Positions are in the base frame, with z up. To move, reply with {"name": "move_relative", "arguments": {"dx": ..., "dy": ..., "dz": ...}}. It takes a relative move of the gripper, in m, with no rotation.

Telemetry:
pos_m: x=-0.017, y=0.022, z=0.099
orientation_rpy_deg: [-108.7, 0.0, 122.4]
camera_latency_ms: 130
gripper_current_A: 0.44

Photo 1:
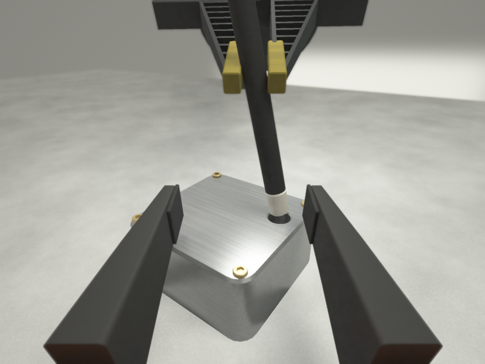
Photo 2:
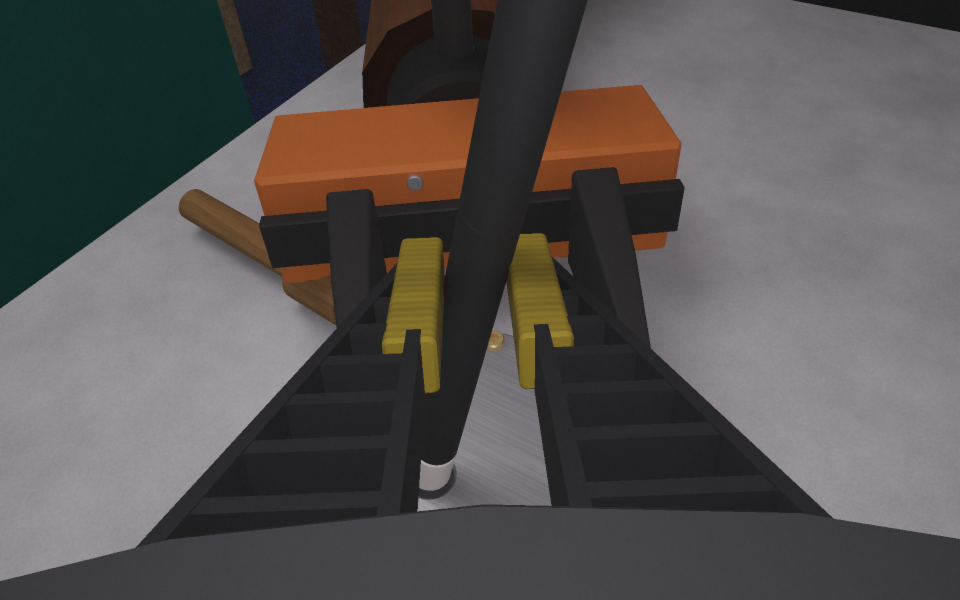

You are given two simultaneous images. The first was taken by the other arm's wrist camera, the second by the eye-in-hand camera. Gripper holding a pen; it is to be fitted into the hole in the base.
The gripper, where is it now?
x=-0.017, y=0.022, z=0.099

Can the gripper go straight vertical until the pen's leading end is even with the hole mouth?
{"name": "move_relative", "arguments": {"dx": 0.000, "dy": 0.000, "dz": -0.002}}

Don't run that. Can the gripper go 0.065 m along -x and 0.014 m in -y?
{"name": "move_relative", "arguments": {"dx": -0.065, "dy": -0.014, "dz": 0.000}}
